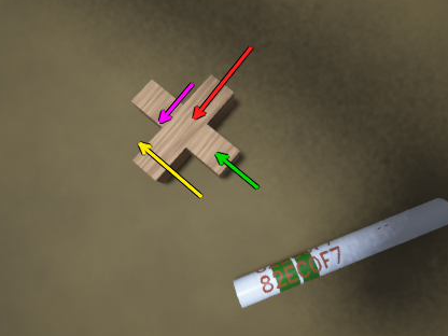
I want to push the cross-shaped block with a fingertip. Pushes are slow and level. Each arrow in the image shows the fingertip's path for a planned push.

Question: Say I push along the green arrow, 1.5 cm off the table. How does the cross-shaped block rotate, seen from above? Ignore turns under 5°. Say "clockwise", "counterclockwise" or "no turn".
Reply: no turn

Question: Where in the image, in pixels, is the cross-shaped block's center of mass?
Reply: (187, 130)
